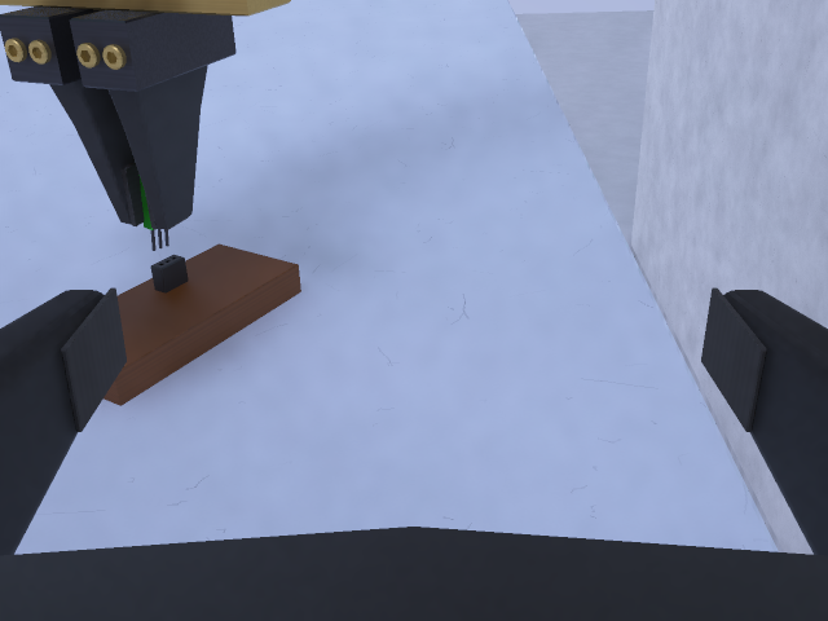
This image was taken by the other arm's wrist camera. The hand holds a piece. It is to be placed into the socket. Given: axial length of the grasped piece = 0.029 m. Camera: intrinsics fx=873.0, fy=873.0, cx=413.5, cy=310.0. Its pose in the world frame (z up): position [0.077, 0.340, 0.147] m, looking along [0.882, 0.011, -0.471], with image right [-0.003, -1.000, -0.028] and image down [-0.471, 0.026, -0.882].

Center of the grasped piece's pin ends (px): (160, 248)
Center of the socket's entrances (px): (167, 261)
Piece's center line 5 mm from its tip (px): (159, 233)
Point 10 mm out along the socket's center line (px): (162, 231)
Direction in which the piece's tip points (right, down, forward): [-0.06, 0.90, 0.44]
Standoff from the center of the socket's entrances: 4.5 mm
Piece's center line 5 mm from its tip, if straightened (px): (158, 233)
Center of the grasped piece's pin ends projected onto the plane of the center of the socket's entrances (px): (163, 261)

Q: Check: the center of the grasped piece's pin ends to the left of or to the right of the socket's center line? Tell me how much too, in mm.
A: Left, 1.3 mm

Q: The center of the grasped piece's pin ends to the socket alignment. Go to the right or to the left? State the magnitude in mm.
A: Right, 1.3 mm

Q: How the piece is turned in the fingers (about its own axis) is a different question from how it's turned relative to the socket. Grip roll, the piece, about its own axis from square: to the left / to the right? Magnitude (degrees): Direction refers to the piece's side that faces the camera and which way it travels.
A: Can't tell exactly from this view: probably between 26° left and 5° right. I'd look again from closer, or from another side.

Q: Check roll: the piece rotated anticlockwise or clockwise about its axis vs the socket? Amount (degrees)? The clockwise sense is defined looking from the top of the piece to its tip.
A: Unclear from this view: probably between 30° clockwise and 1° anticlockwise. A closer look or another angle would help.

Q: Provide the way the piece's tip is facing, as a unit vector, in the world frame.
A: [-0.03, 0.09, -1.00]

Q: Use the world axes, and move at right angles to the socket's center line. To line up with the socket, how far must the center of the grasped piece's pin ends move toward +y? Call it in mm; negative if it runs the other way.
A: -1.3

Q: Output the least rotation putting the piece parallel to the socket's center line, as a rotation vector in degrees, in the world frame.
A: [-5, -2, 0]
